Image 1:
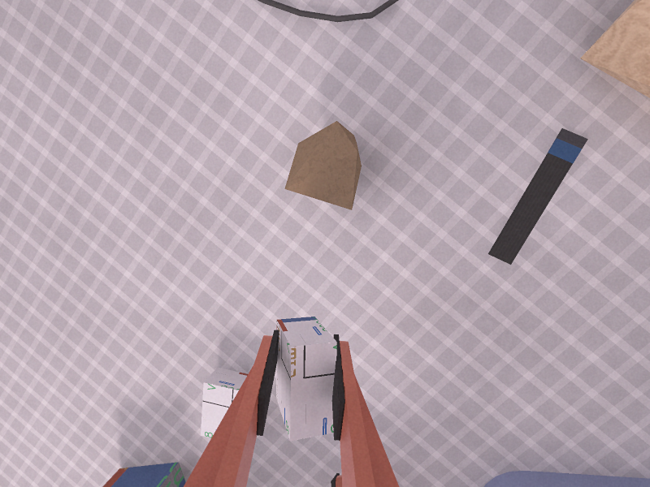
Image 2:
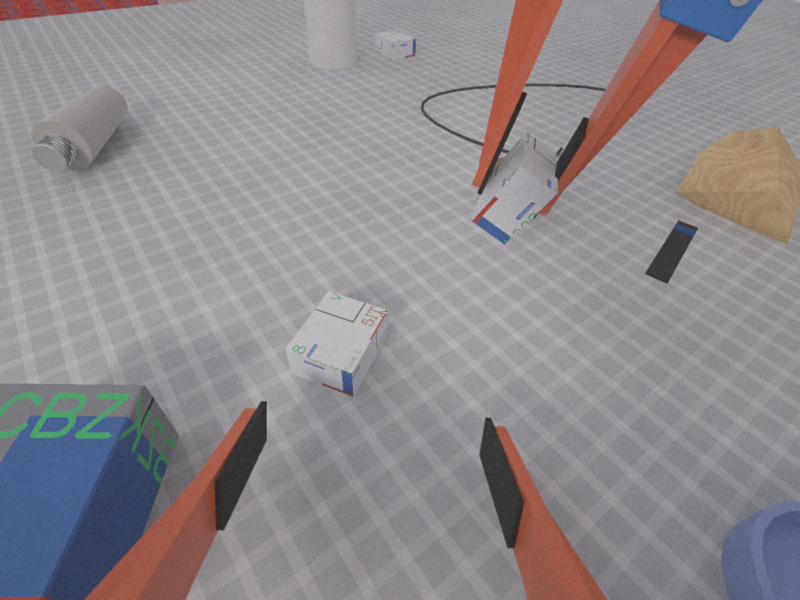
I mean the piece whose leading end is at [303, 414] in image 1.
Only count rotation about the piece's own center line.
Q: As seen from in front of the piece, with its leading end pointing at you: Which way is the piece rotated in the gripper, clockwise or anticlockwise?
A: Clockwise
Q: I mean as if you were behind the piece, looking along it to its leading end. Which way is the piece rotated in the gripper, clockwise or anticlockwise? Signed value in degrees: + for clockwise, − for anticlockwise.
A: -15.9
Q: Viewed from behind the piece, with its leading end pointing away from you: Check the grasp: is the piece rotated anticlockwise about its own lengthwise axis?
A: Yes
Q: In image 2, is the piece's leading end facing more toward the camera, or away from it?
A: Toward
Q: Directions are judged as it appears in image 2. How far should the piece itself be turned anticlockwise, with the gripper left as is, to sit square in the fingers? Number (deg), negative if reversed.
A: 15.9
